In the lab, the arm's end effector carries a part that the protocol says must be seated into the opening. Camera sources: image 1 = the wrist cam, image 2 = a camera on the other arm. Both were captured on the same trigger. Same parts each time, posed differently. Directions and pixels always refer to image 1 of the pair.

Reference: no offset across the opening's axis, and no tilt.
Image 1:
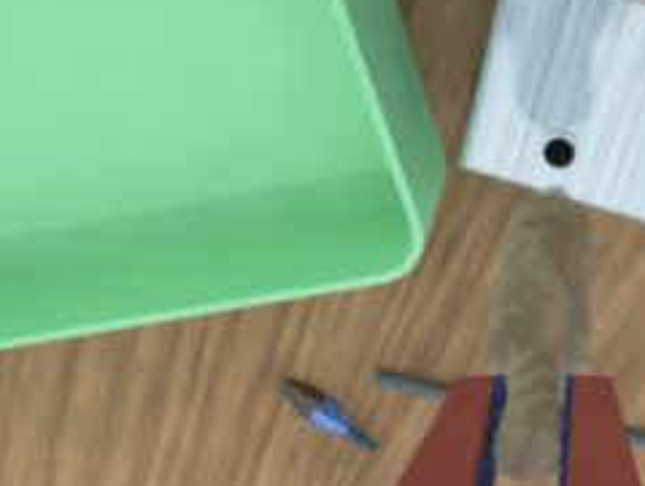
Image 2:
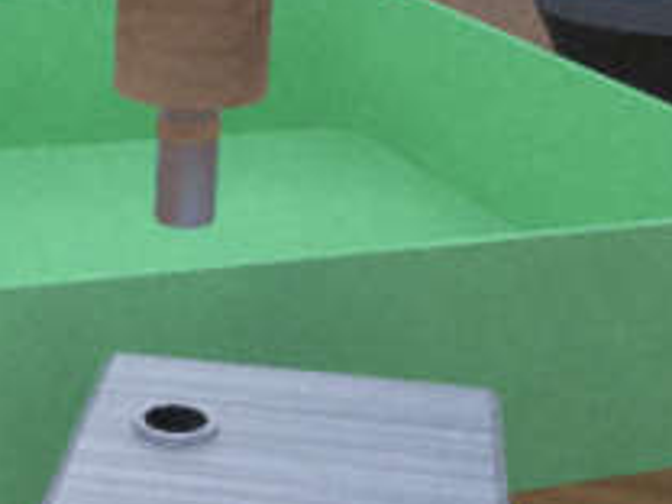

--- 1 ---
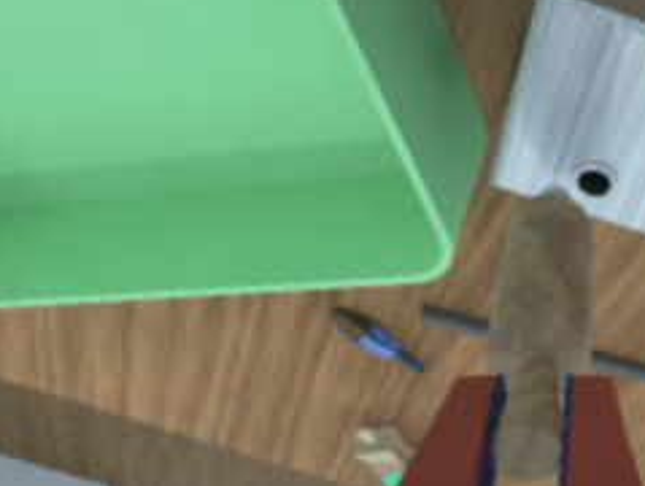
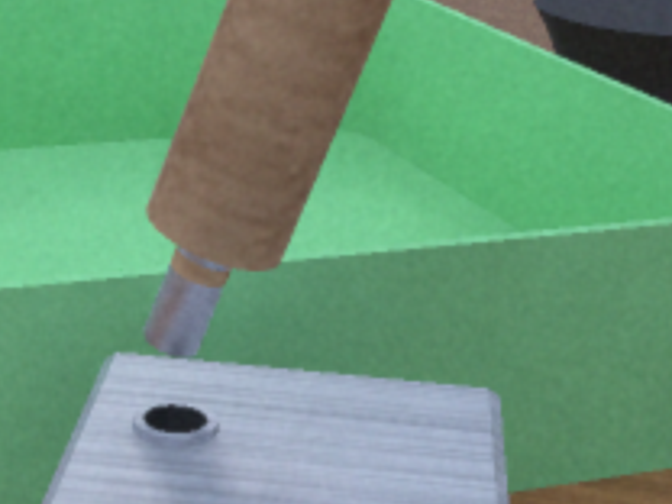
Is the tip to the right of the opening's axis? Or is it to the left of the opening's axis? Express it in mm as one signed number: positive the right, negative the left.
-8
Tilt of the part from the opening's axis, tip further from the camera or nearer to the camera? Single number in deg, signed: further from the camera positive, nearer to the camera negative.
18

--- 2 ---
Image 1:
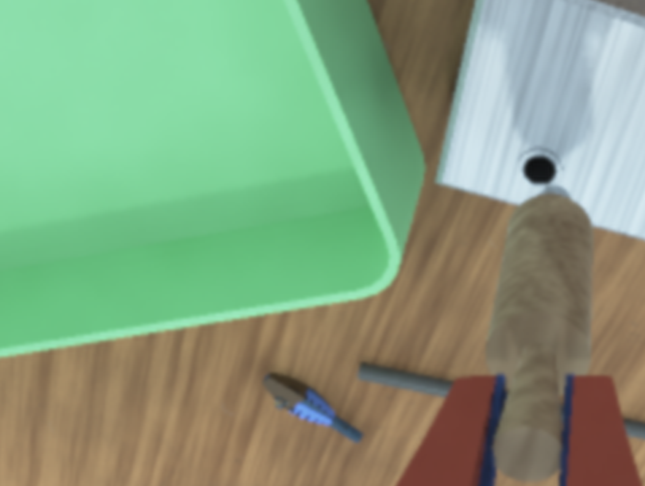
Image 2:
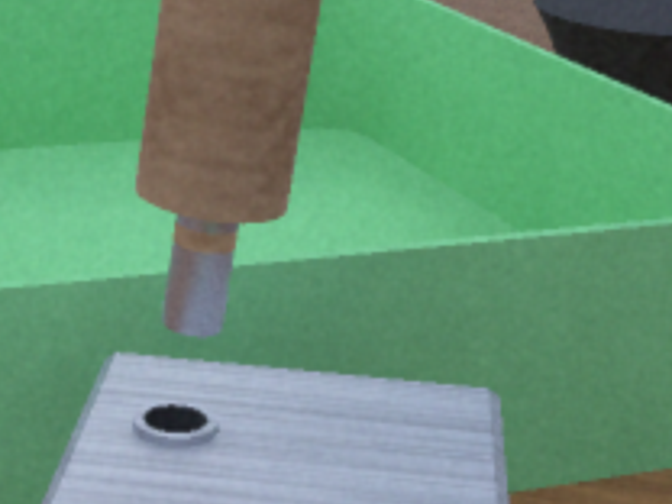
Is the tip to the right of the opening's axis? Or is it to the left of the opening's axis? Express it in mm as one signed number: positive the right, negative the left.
4
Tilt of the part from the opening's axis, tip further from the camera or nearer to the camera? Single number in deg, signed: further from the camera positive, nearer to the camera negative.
6

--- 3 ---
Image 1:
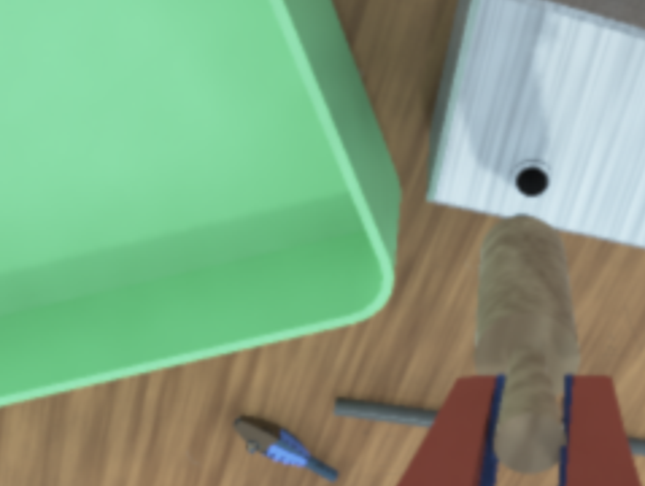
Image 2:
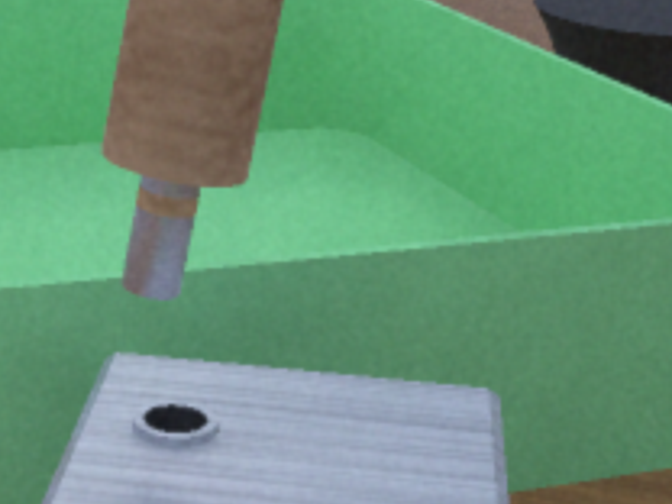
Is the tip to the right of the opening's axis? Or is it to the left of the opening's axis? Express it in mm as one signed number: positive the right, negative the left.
-4
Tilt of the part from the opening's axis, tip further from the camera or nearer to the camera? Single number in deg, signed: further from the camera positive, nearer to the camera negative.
9
